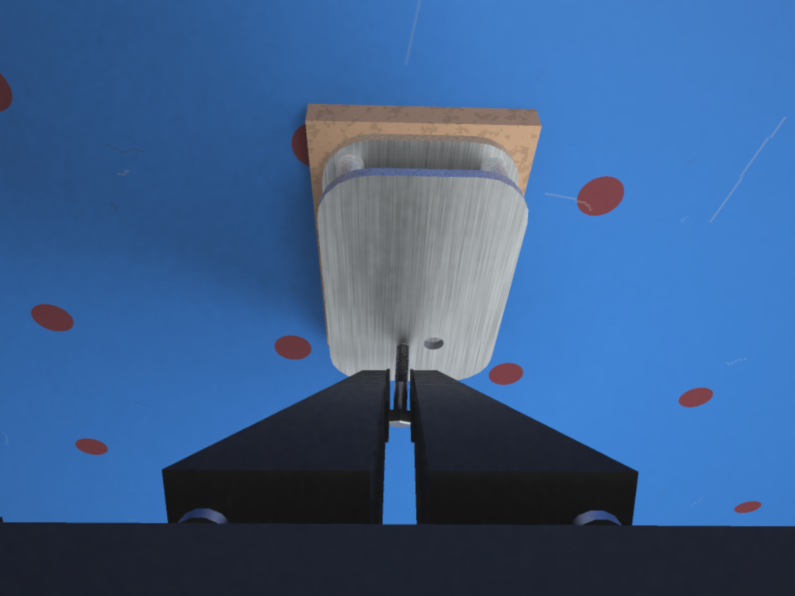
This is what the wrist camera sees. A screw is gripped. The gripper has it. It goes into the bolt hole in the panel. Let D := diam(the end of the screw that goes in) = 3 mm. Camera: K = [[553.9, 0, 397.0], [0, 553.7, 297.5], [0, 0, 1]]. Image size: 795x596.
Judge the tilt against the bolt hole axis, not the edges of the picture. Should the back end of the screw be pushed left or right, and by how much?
Right, 4°
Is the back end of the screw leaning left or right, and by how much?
Left, 4°
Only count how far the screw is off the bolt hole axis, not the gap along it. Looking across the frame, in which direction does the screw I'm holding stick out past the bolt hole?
To the left.
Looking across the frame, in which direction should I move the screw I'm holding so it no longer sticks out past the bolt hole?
To the right.
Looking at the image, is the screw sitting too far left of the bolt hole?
Yes
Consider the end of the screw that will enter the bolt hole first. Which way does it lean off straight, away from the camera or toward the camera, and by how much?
Toward the camera, 16°
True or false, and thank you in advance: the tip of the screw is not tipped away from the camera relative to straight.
True
